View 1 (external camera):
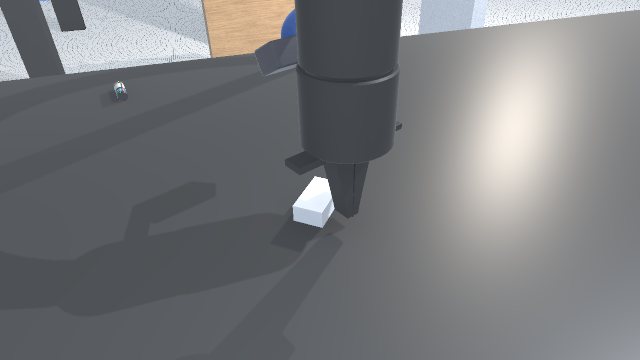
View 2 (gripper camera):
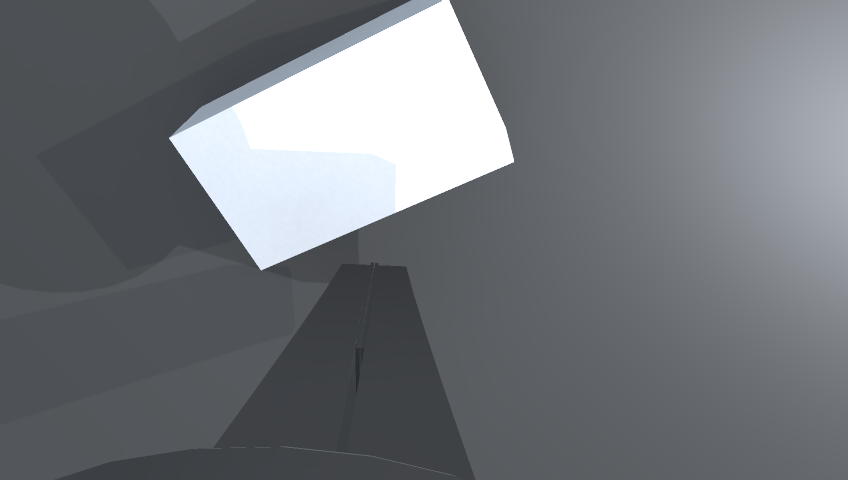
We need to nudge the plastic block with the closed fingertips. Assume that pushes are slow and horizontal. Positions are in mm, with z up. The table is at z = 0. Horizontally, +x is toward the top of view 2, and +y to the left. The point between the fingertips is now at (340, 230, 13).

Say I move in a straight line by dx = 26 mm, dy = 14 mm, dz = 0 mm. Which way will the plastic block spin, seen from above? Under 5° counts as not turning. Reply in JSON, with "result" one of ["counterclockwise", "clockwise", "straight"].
{"result": "clockwise"}

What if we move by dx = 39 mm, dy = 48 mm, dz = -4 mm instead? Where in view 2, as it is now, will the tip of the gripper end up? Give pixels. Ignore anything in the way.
(98, 103)
